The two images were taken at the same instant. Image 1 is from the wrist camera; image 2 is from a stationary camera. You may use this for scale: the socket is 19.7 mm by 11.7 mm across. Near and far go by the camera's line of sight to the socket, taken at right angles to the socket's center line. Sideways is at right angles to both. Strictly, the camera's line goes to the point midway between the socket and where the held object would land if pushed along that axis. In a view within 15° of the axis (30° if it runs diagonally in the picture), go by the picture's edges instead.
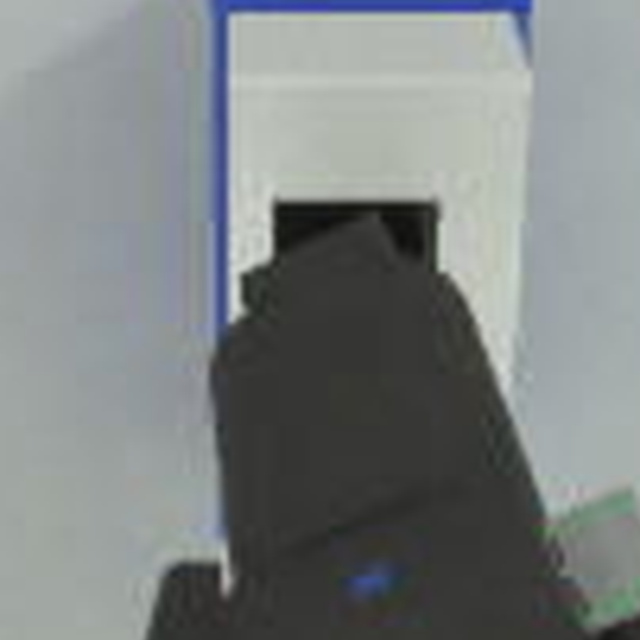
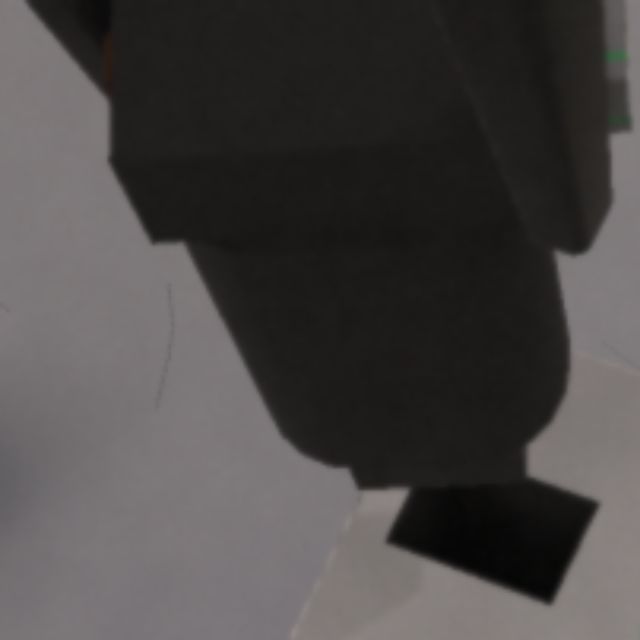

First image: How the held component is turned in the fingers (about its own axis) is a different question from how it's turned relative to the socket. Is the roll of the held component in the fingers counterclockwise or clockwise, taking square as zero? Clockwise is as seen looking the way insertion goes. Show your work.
Across its leading end, its midline runs from (259, 304) to (387, 244)
Square in the fingers, that would run from (252, 277) to (394, 271)
So it's rolled about 26° counterclockwise
Answer: Counterclockwise
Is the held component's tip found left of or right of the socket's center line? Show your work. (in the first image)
Leading end at (323, 274), socket at (355, 245)
Gap along the axis ≈ 12.2 mm
Pushed straight in, it lands at (321, 228)
Its miss has a component of 32.8 px left
Scale that way ≈ 7.83 px/mm
Offset = 32.8 / 7.83 = 4.2 mm
Answer: Left
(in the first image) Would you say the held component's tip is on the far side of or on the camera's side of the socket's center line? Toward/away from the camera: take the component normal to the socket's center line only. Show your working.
The first image: leading end at (323, 274), socket at (355, 245)
The second image: leading end at (443, 443), socket at (491, 522)
Let g be the gap along the axis, d the offset away from the first image's camera, and s the offset to the right in the first image
s ≈ -4.2 mm
In the first image it looks 3.2 mm out along the axis: 0.46 g + 0.89 d + 0.02 s = 3.2
In the second image it looks 9.8 mm out along the axis: 0.44 g - 0.64 d - 0.63 s = 9.8
Solving: g = 12.3 mm, d = -2.7 mm
Answer: Camera's side
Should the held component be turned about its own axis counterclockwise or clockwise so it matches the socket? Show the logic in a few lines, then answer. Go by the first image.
Across its leading end, its midline runs from (259, 304) to (387, 244)
Matched to the socket, that would run from (252, 277) to (394, 271)
So it's rolled about 26° counterclockwise
Answer: Clockwise
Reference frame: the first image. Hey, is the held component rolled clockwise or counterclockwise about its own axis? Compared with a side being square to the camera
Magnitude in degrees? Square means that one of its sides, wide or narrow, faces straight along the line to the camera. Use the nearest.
Counterclockwise, 13 degrees
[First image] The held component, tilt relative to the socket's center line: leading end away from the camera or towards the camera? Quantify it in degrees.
Towards, 1 degree
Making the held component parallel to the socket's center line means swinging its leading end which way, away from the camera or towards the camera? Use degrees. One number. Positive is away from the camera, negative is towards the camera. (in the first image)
1
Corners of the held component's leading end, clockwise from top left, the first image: (242, 273), (371, 212), (404, 275), (276, 334)
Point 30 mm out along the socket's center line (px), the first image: (365, 366)
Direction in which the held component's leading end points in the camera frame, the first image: [-0.09, -0.45, 0.89]
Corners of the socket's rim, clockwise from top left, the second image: (436, 448), (592, 506), (548, 598), (392, 539)
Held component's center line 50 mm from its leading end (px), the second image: (365, 209)
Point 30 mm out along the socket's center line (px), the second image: (434, 399)
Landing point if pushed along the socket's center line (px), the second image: (466, 491)
